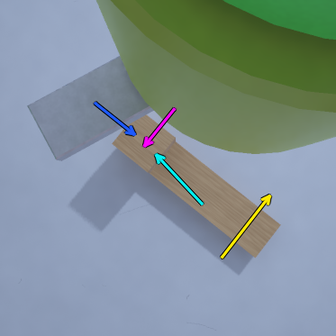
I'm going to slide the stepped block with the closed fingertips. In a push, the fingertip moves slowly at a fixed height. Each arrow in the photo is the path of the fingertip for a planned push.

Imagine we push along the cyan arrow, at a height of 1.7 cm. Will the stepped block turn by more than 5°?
No
